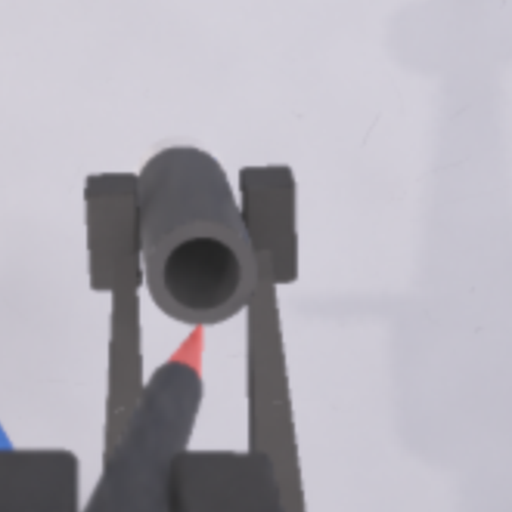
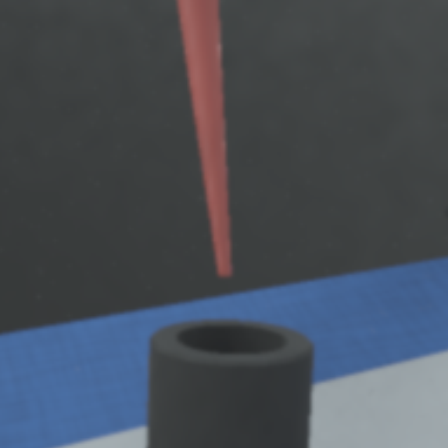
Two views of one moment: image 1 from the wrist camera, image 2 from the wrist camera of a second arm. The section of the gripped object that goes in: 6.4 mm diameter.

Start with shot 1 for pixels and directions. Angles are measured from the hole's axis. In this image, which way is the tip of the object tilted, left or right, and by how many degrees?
Right, 5 degrees

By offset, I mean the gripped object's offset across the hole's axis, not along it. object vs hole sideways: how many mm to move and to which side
2.4 mm, right

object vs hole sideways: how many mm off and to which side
2.4 mm, left

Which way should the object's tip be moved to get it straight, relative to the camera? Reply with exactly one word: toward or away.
toward

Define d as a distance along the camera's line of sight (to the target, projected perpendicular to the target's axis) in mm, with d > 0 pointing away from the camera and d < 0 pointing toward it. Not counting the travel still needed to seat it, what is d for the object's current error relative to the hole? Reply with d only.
6.2

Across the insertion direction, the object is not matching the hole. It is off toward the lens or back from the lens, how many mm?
Back from the lens, 6.2 mm.

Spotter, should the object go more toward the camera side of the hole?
Yes
